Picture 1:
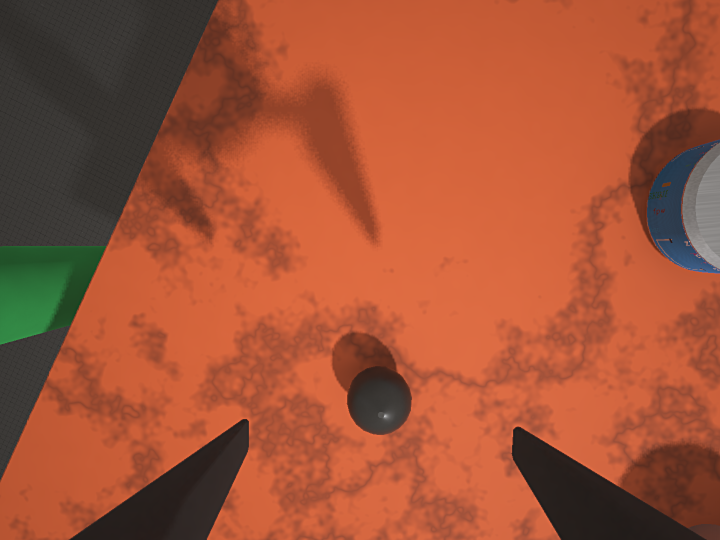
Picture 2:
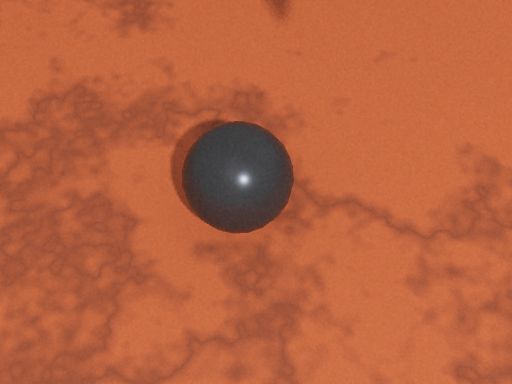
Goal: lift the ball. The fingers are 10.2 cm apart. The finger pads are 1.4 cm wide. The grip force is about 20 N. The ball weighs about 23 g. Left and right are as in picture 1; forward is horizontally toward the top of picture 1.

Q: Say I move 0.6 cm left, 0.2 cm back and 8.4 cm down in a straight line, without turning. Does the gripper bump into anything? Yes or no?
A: No
